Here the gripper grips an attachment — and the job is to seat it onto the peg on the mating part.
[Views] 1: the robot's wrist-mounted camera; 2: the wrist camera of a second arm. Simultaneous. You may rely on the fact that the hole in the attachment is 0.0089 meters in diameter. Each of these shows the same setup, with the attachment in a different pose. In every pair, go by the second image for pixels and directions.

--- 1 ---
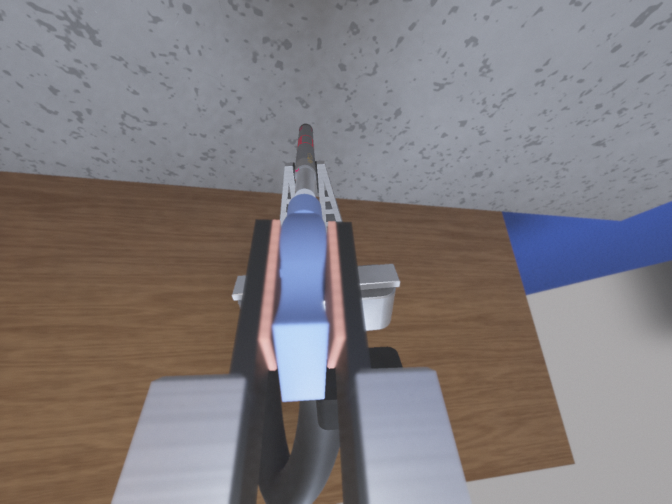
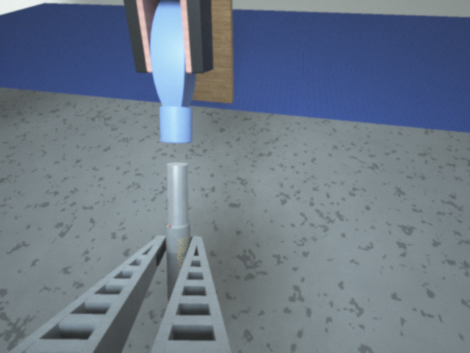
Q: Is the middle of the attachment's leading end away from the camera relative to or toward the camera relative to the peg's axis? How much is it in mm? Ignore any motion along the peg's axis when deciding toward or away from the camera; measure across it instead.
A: 0.0 mm

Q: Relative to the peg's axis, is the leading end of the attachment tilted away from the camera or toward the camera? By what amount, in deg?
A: 0 degrees
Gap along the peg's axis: 9.3 mm

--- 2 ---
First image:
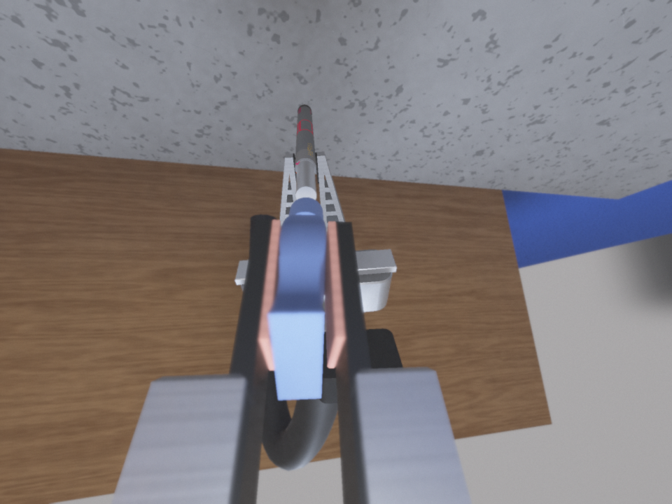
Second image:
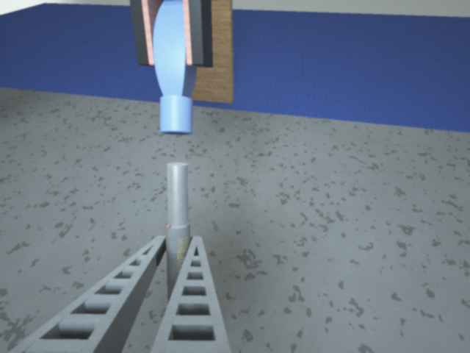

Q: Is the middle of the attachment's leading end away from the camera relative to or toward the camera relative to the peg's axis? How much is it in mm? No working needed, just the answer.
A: 0.0 mm

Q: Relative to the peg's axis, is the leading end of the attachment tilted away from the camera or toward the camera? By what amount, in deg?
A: 9 degrees toward
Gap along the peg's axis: 12.7 mm

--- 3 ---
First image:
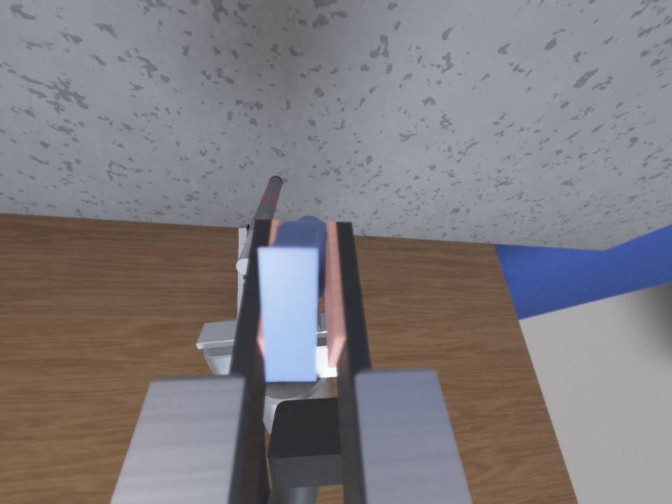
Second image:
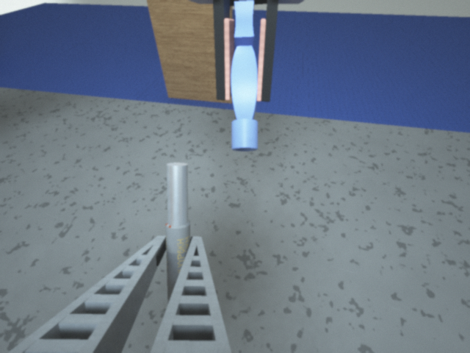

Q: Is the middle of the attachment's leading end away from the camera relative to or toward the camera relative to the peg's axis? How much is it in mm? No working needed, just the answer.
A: 15.6 mm away

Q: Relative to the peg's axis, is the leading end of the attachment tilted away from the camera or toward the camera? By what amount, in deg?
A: 14 degrees toward
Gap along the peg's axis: 5.3 mm

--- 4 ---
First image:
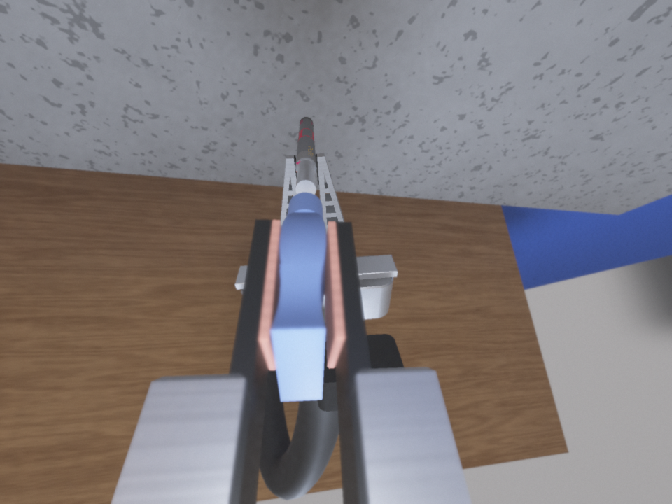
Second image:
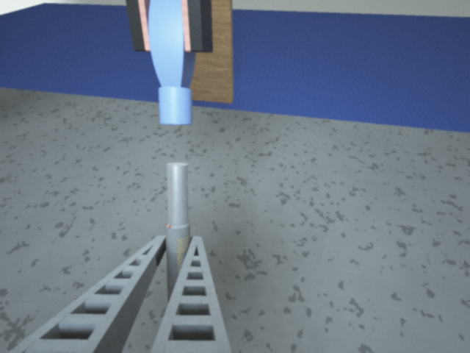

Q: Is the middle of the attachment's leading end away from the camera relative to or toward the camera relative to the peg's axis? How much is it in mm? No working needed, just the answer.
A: 0.0 mm
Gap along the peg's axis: 16.2 mm

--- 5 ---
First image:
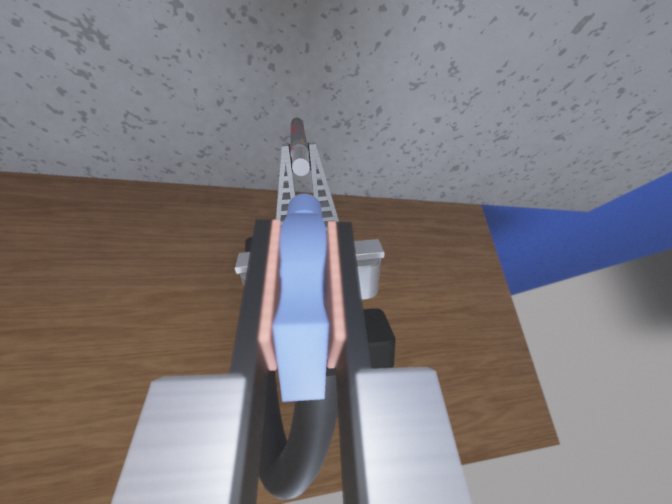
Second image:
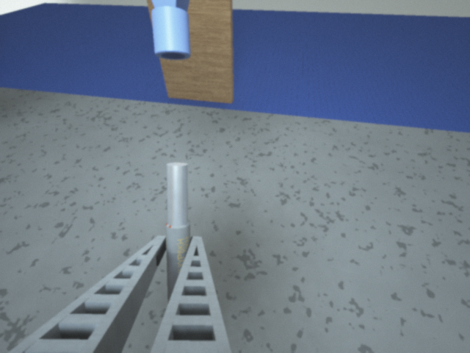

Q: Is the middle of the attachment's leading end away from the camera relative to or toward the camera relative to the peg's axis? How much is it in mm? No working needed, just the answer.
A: 3.6 mm toward

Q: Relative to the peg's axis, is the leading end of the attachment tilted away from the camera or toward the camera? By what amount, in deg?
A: 1 degree away
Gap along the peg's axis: 40.7 mm

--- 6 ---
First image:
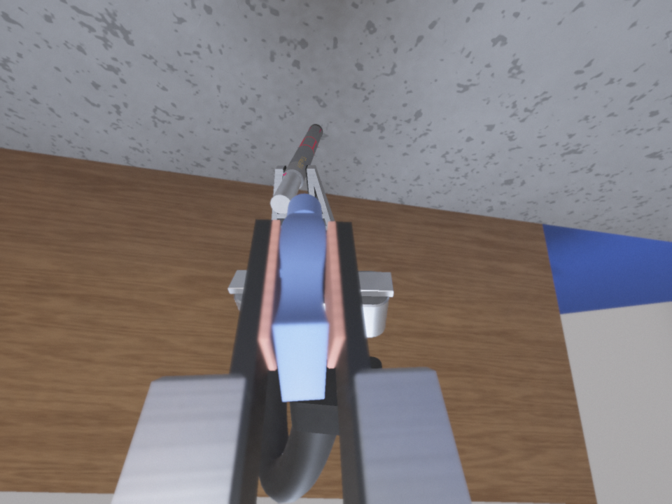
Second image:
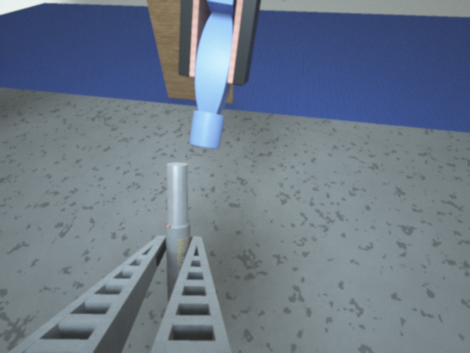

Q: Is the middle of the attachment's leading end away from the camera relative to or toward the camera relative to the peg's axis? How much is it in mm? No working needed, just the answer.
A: 0.2 mm away
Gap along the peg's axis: 7.8 mm
